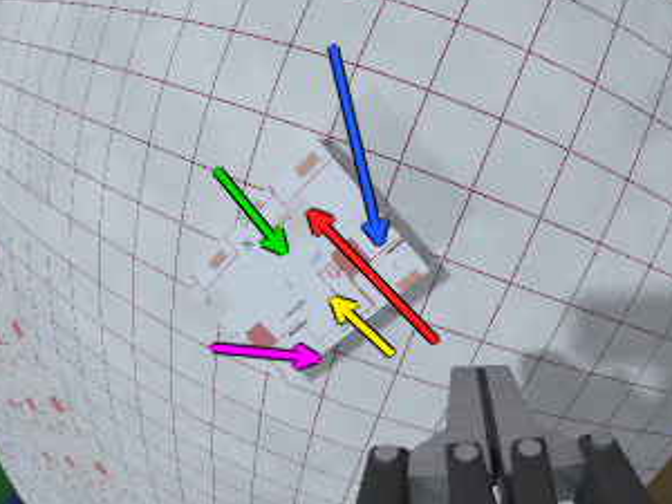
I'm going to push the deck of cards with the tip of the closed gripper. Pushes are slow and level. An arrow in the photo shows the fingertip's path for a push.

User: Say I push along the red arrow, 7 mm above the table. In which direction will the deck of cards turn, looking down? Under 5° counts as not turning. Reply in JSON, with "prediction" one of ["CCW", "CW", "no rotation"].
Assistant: {"prediction": "CCW"}
